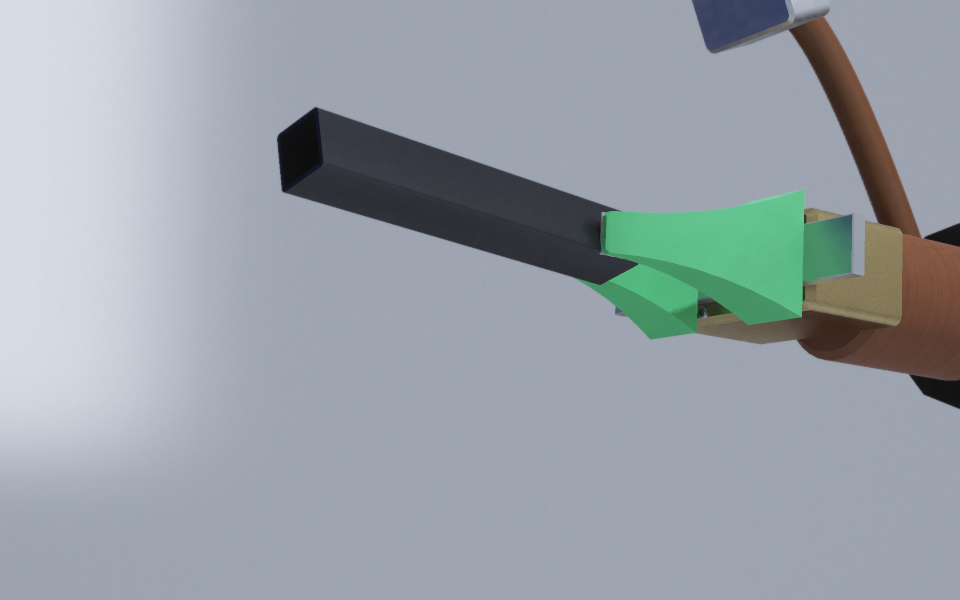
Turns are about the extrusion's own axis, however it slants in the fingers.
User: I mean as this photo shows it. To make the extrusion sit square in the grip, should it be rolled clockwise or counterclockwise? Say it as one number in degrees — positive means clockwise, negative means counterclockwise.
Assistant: 18

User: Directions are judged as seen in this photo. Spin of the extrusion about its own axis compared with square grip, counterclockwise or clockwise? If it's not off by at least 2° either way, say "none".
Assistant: counterclockwise

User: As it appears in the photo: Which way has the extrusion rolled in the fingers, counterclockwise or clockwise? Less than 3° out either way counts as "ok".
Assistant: counterclockwise

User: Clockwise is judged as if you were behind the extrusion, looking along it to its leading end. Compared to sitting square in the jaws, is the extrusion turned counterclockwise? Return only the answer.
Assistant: no
